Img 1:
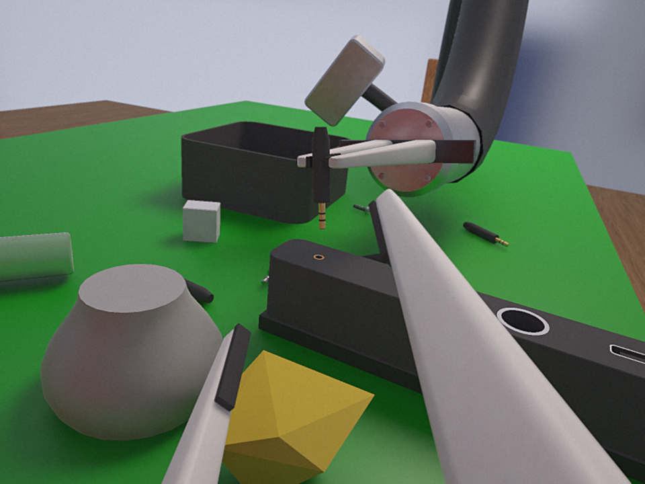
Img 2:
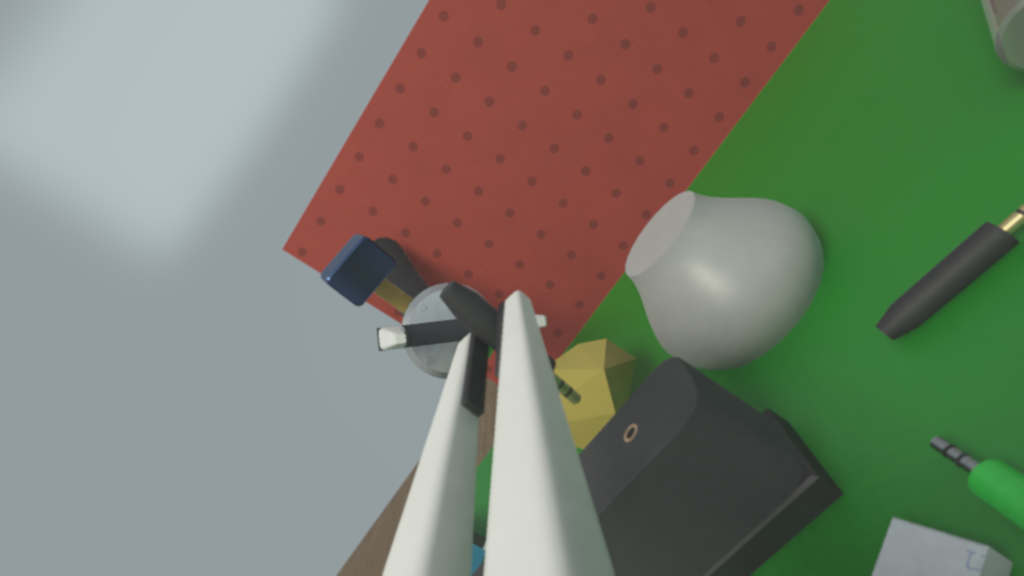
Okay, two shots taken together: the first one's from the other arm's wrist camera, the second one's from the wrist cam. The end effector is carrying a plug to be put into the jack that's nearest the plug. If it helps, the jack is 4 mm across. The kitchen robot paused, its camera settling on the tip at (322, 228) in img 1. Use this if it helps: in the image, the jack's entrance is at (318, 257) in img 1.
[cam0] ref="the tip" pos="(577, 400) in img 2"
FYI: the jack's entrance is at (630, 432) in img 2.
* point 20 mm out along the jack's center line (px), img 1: (322, 222)
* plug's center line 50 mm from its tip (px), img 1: (320, 129)
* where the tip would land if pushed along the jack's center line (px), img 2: (625, 431)

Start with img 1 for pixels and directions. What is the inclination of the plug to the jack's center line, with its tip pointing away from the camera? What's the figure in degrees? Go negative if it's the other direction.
-10

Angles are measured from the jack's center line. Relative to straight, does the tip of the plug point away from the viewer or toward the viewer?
toward
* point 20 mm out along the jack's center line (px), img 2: (575, 397)
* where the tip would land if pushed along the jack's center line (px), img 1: (319, 259)

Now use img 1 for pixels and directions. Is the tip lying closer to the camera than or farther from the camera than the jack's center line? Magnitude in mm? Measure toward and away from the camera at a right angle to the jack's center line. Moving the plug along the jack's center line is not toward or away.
closer, 3.2 mm

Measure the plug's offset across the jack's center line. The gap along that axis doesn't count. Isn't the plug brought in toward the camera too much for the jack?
Yes
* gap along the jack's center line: 17.6 mm

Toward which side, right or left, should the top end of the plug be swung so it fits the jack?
right

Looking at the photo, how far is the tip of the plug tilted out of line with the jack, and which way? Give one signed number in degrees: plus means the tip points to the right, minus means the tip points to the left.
7°
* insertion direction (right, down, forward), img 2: [0.82, 0.55, 0.15]
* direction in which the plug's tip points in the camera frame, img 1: [0.01, 0.97, 0.23]

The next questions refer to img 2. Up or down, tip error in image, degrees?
Down 7°

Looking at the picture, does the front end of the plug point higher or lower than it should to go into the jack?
lower

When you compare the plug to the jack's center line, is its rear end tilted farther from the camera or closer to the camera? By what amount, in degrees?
closer, 10 deg

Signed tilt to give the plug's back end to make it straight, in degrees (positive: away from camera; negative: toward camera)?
+10°
